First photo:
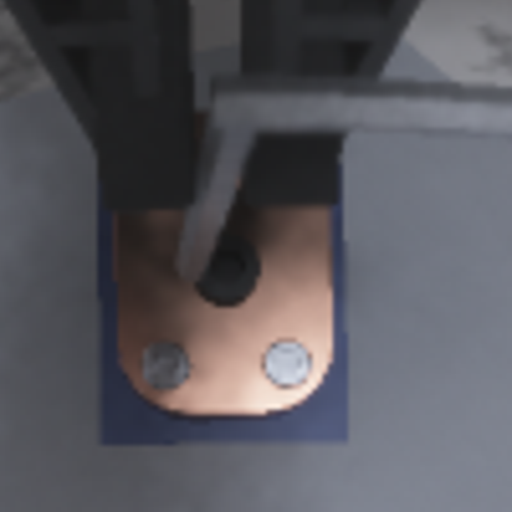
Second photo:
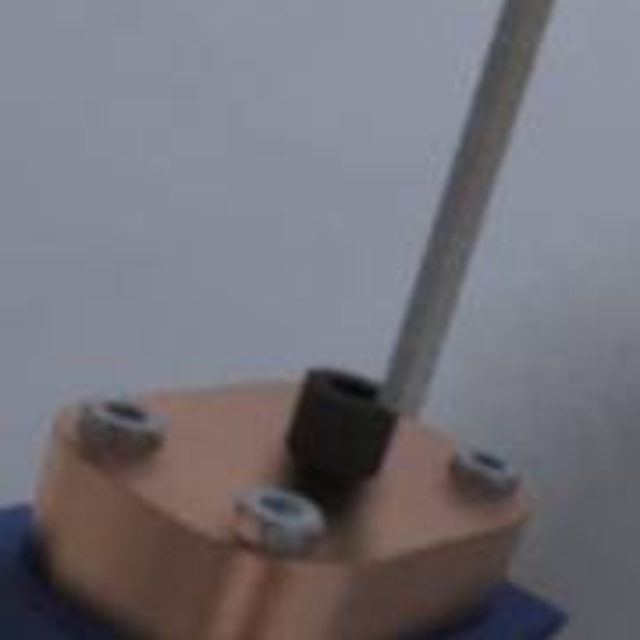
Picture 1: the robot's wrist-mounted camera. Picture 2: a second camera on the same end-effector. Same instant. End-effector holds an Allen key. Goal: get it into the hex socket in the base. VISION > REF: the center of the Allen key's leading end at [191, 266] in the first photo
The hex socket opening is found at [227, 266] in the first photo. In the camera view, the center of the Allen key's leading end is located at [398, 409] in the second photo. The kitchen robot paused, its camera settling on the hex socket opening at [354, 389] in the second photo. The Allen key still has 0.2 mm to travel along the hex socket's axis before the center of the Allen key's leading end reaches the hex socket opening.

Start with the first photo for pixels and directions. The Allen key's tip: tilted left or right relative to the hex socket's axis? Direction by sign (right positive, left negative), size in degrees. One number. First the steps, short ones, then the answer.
Tip at [191, 266]
50 mm back along its center line: [226, 151]
If it were straight, that would be at [193, 128]
The difference has a component of 32.6 px right
At about 13.77 px/mm, that's 32.6 / 13.77 = 2.4 mm
Its tail end leans asin(2.4 / 50) = 3° that way, so its tip points left
So: -3

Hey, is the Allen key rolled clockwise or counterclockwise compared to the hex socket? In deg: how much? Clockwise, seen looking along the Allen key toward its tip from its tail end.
Hard to tell from this view: somewhere between 24° clockwise and 3° counterclockwise. A closer look or another angle would help.

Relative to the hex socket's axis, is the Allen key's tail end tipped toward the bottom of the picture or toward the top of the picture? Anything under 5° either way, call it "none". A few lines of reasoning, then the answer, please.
Tip at [191, 266]
50 mm back along its center line: [226, 151]
If it were straight, that would be at [193, 128]
The difference has a component of 22.1 px toward the bottom of the picture
At about 12.62 px/mm, that's 22.1 / 12.62 = 1.8 mm
Its tail end leans asin(1.8 / 50) = 2° that way, so its tip points toward the top of the picture
So: none
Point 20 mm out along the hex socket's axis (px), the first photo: [233, 223]
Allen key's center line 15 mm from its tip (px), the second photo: [462, 209]
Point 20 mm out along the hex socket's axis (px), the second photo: [443, 124]
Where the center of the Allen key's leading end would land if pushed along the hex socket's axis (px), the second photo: [397, 412]
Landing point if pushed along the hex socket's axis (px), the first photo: [191, 267]

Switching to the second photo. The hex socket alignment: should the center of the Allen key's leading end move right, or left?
Left

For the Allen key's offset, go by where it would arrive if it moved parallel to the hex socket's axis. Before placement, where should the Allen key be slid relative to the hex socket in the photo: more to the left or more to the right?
It should be slid more to the left.
